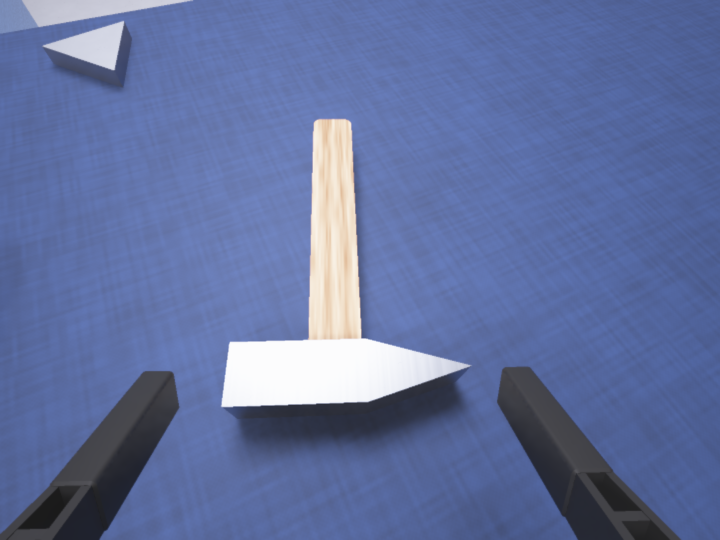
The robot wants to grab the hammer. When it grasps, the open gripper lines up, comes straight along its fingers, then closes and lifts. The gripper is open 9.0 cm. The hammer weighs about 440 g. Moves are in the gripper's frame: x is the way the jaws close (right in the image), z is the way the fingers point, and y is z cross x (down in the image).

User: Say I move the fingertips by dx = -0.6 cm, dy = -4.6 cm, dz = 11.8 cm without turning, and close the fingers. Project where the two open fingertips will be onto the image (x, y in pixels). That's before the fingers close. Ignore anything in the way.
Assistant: [243, 175] and [415, 177]

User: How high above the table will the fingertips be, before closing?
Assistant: 3.1 cm

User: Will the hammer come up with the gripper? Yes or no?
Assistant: No

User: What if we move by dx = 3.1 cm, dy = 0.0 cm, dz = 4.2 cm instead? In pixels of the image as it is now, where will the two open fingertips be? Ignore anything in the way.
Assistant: [303, 320] and [534, 318]

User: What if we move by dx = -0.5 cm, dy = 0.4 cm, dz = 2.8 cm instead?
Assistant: [195, 349] and [453, 346]

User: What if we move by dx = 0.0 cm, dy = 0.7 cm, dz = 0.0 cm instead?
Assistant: [180, 410] and [495, 405]

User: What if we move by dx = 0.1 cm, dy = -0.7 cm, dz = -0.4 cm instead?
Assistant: [172, 376] and [510, 372]
